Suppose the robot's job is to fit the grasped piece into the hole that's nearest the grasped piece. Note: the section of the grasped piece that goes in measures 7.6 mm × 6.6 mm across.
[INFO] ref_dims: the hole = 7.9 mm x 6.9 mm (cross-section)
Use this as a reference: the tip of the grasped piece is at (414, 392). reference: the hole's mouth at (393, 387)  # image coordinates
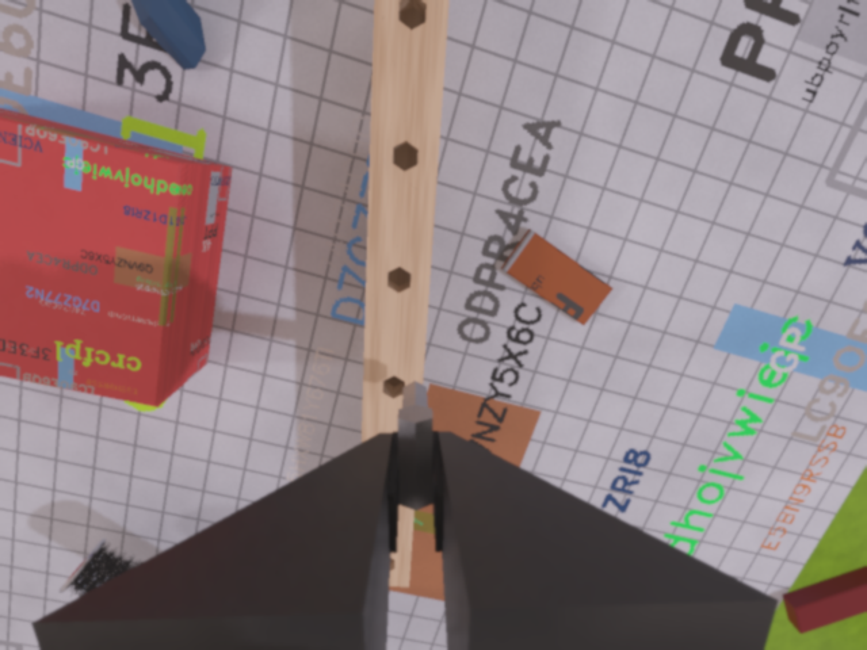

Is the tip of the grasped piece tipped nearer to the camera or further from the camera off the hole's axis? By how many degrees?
1 deg further

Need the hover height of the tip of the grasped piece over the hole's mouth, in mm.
11.8

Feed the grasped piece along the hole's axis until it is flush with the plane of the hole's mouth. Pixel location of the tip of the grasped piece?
(414, 376)

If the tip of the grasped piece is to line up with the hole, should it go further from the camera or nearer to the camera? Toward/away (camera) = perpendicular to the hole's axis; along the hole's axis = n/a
further

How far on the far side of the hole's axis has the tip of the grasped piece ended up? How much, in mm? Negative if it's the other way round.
-4.0

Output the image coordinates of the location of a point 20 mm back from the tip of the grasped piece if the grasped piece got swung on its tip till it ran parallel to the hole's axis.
(415, 427)

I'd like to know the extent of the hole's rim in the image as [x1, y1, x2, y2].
[382, 376, 405, 398]

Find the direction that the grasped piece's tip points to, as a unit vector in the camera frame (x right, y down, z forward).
[-0.04, -0.28, 0.96]

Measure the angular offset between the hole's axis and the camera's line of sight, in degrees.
24

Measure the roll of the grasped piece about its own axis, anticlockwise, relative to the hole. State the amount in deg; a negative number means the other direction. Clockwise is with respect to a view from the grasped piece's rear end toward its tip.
4

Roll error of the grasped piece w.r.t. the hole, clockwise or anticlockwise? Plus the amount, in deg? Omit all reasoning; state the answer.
4 deg anticlockwise
